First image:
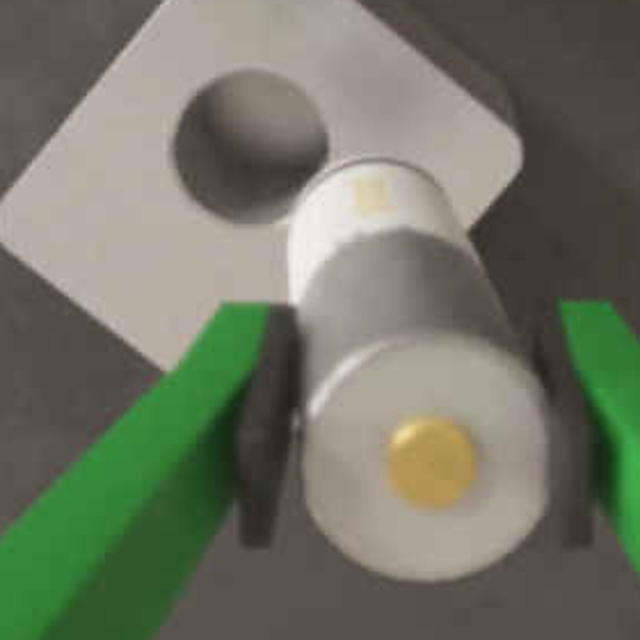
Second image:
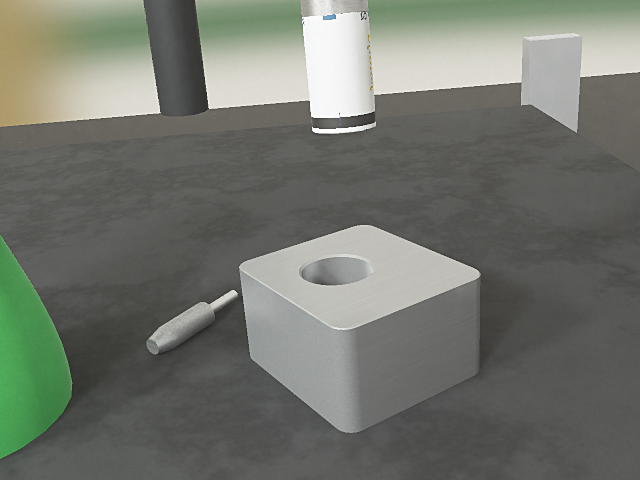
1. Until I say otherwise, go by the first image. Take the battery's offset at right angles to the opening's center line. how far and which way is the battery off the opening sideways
19.3 mm right
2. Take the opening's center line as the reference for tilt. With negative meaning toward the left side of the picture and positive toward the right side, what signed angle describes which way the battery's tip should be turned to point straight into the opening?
+5°
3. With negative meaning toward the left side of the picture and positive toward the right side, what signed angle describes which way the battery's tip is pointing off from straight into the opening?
-5°
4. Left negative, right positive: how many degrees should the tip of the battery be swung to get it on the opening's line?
5°
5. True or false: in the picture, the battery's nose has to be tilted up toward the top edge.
True
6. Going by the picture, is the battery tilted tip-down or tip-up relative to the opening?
tip-down
